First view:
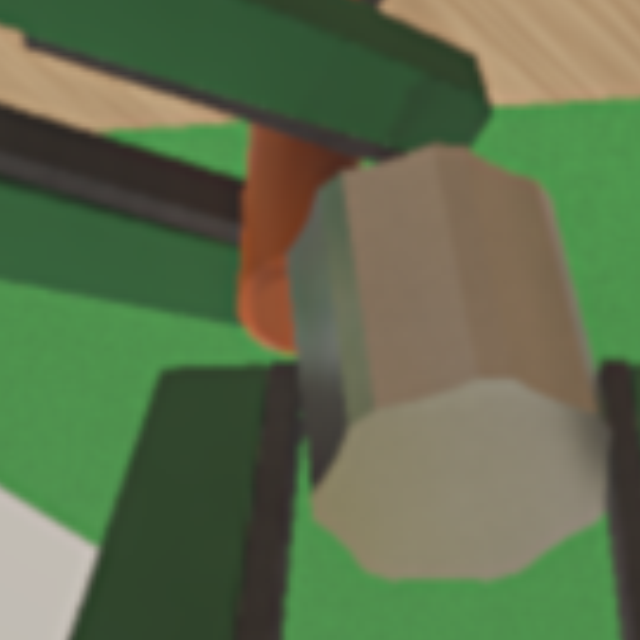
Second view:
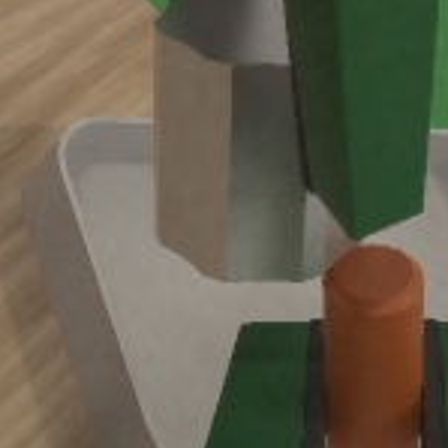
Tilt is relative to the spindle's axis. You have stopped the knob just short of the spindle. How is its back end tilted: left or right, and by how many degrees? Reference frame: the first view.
Right, 5°
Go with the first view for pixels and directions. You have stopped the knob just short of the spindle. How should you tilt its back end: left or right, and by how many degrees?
Left, 5°
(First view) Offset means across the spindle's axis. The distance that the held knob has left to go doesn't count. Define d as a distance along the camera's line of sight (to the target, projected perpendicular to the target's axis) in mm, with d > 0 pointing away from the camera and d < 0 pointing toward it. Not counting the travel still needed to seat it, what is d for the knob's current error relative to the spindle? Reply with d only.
-6.8
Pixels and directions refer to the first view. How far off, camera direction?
6.8 mm too close to the camera.
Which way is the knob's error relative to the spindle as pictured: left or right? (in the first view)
Right
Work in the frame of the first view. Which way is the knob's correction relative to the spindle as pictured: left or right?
Left
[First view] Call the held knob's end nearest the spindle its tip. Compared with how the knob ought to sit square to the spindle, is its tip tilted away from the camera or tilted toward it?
Toward it
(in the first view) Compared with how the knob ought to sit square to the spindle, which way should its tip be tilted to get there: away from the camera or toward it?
Away from the camera
